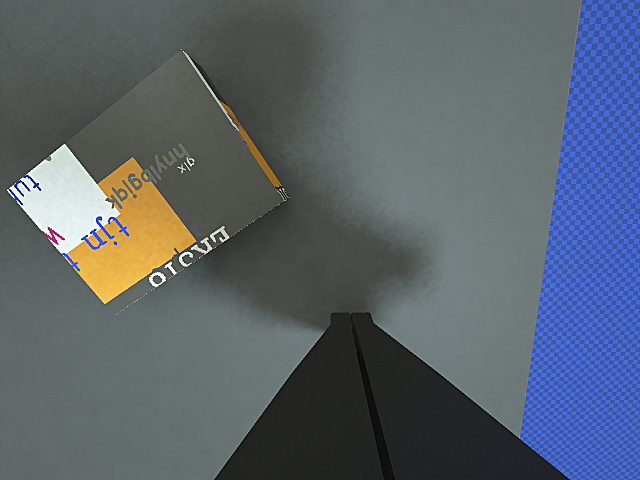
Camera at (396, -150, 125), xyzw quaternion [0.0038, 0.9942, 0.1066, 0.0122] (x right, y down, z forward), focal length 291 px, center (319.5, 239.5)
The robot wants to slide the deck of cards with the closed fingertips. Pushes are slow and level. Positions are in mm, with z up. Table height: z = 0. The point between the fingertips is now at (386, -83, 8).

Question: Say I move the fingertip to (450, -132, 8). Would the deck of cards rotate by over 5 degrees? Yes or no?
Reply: No
